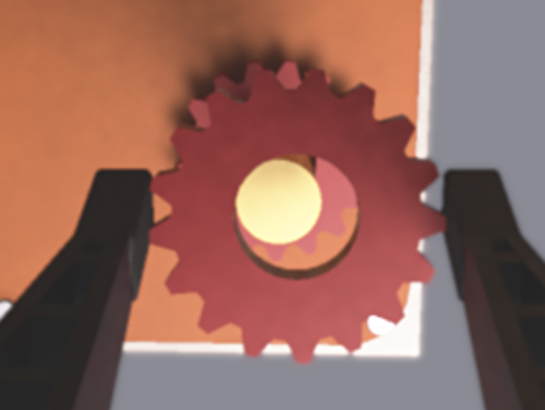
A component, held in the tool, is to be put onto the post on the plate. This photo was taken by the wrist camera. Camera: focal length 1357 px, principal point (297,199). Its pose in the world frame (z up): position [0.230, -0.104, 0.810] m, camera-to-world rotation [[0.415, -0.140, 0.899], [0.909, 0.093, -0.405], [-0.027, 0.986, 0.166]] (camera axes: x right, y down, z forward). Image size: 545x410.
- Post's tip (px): (278,201)
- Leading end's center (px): (296,209)
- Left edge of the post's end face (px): (236,202)
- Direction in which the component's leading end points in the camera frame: [0.00, -0.11, 0.99]
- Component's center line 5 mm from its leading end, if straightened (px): (298,216)
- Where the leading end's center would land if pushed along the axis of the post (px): (290,175)
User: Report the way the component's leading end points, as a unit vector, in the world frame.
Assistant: [0.91, -0.41, 0.06]
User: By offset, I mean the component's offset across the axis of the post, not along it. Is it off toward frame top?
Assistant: Yes
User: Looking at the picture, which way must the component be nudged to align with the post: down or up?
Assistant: Down
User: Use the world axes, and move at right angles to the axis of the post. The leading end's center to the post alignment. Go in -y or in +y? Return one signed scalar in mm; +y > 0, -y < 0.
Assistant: -1.5
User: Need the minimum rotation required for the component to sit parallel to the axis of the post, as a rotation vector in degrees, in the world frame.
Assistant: [1, 3, -2]
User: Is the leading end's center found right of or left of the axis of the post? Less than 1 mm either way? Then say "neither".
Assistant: Right
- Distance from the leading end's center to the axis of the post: 4.4 mm
